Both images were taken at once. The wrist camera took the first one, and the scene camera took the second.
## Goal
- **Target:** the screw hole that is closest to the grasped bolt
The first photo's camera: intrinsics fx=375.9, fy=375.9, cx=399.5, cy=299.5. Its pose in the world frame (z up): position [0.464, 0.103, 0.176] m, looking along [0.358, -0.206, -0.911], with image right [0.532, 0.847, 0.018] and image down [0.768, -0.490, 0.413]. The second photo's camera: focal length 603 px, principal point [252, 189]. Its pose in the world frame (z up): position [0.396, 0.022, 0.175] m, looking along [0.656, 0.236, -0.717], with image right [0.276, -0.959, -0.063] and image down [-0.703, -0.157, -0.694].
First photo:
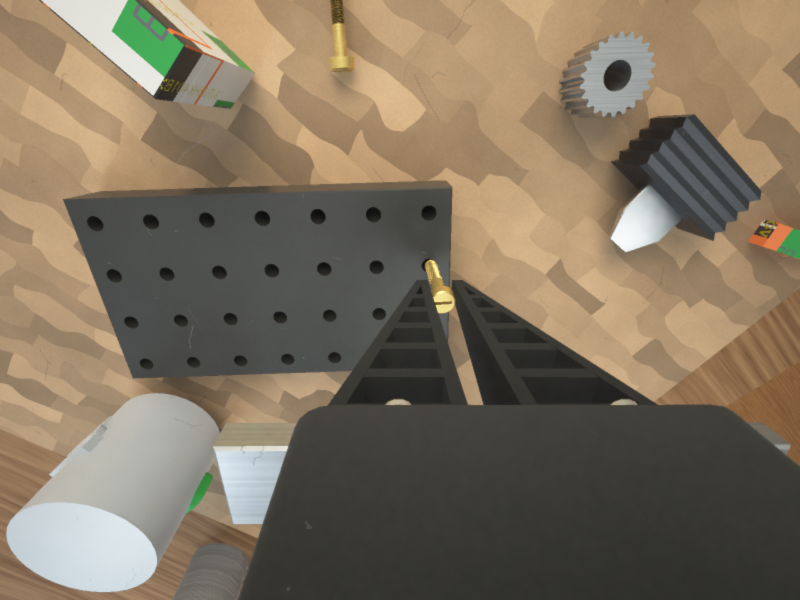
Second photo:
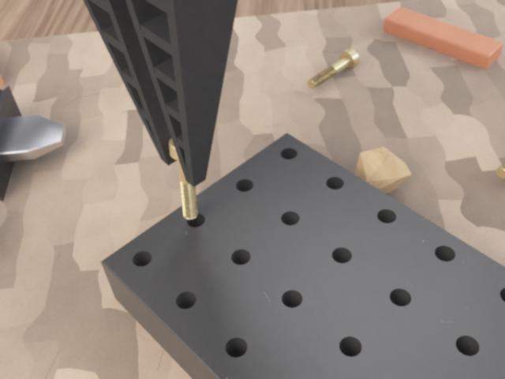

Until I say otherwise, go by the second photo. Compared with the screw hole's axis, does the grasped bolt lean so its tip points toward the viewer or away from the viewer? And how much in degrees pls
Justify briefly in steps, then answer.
If it were straight, the grasped bolt would be seen about 43° from end-on
It's seen about 50° from end-on
Its tail end leans 50 - 43 = 7° away from the viewer, so its tip points toward the viewer
So: 7° toward
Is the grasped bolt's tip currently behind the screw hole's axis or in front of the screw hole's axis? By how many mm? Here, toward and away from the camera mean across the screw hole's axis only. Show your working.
The second photo: tip at [190, 215], screw hole at [195, 220]
The first photo: tip at [430, 265], screw hole at [428, 265]
Let g be the gap along the axis, d the offset away from the second photo's camera, and s the offset to the right in the second photo
s ≈ -1.5 mm
In the second photo it looks 2.1 mm out along the axis: 0.67 g + 0.74 d = 2.1
In the first photo it looks 0.9 mm across the axis (right is positive): 0.7 d - 0.71 s = 0.9
Solving: g = 3.4 mm, d = -0.2 mm
So: 0.2 mm in front
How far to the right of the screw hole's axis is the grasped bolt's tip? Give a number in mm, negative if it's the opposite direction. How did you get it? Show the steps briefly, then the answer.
Tip at [190, 215], screw hole at [195, 220]
Gap along the axis ≈ 3.3 mm
Pushed straight in, it lands at [191, 221]
Its miss has a component of 4.3 px to the left
Scale that way ≈ 2.97 px/mm
Offset = 4.3 / 2.97 = 1.4 mm
So: -1.4
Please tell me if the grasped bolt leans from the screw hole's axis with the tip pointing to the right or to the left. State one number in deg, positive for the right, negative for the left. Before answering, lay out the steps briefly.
Tip at [190, 215]
10 mm back along its center line: [188, 191]
If it were straight, that would be at [186, 194]
The difference has a component of 2.9 px to the right
At about 3.11 px/mm, that's 2.9 / 3.11 = 0.9 mm
Its tail end leans asin(0.9 / 10) = 5° that way, so its tip points to the left
So: -5
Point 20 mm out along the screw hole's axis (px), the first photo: [433, 282]
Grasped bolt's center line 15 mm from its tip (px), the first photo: [436, 282]
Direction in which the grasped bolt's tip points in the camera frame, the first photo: [-0.07, -0.53, 0.84]
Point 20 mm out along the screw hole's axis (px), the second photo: [187, 178]
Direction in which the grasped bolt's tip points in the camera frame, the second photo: [0.00, 0.79, 0.62]
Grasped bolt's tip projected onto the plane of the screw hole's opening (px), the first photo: [430, 262]
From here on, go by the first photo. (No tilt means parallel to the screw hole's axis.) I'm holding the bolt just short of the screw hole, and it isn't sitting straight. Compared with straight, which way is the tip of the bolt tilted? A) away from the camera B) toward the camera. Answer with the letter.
B
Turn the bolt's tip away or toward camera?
away
